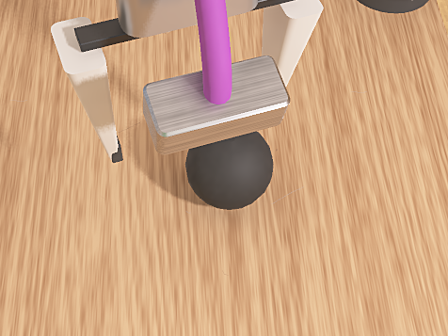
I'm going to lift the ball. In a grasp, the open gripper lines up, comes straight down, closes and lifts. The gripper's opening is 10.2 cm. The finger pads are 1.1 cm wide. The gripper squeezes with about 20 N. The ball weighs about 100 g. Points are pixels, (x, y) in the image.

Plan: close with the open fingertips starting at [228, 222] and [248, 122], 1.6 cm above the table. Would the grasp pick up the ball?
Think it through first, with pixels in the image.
Way in: clear.
The fingers overlap it by 5.3 cm from their tips.
Width at the pads: 6.7 cm
Once gripped, the pads press on it about 5° from head-on.
Weight: about 100 g
Center of mass: [229, 165], 0.7 cm horizontally from the middle of where it's gripped
The pads can hold that.
Answer: Yes
